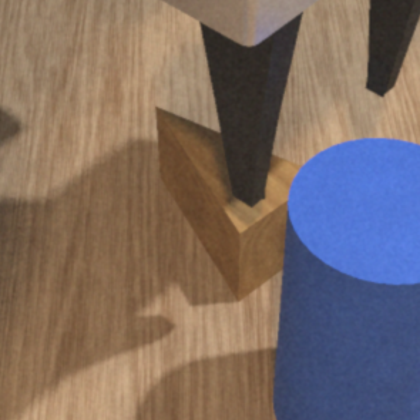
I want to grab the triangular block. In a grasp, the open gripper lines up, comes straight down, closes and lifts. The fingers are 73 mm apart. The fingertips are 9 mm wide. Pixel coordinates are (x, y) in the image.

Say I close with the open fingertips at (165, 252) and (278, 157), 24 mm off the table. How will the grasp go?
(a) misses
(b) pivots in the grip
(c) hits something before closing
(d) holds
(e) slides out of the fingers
d
